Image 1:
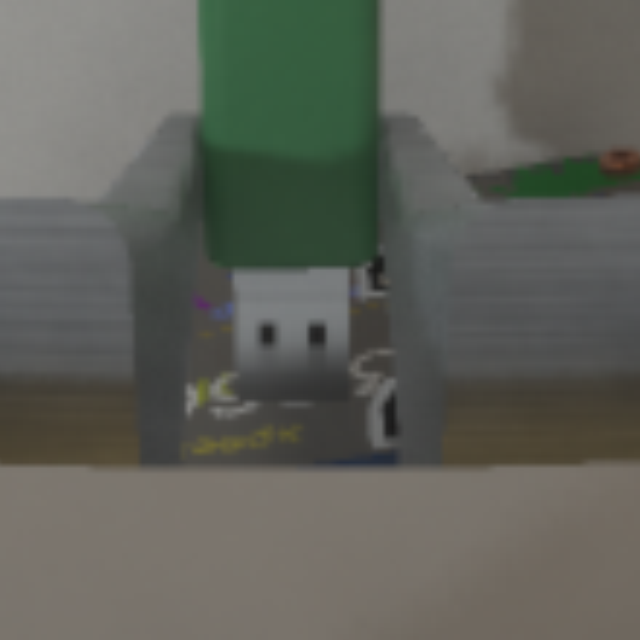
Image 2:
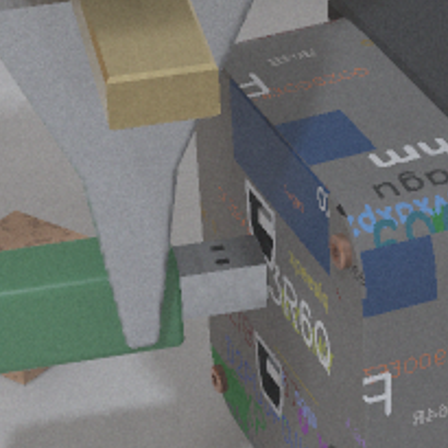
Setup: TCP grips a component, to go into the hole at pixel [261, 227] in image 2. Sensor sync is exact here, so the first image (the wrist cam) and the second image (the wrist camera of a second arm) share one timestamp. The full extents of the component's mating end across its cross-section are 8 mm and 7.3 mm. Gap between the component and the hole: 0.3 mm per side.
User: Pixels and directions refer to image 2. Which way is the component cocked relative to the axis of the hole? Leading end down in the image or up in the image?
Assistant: Down
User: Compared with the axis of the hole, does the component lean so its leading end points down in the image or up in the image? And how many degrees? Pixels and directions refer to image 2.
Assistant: Down, 5 deg
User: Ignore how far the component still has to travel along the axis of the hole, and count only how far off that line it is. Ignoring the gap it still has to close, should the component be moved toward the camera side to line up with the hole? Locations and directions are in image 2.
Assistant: No
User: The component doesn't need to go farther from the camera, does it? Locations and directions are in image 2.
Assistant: Yes, it does.
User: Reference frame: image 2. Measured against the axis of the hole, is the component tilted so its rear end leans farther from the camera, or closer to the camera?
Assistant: Farther
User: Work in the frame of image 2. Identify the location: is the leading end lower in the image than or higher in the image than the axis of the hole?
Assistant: Lower
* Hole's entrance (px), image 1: [439, 403]
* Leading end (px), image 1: [292, 378]
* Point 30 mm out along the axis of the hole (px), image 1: [375, 23]
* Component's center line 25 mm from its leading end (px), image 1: [290, 58]
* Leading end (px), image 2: [263, 272]
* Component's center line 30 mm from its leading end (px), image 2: [41, 306]
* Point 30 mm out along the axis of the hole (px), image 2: [53, 278]
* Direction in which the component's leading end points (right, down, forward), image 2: [0.99, -0.16, 0.07]
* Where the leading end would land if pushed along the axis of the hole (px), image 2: [289, 265]
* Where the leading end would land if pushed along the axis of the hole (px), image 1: [301, 422]
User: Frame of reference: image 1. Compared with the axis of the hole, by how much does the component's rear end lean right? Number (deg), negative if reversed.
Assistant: 10
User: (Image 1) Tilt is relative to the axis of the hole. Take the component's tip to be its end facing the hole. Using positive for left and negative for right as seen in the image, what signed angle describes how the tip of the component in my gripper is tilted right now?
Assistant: 10°
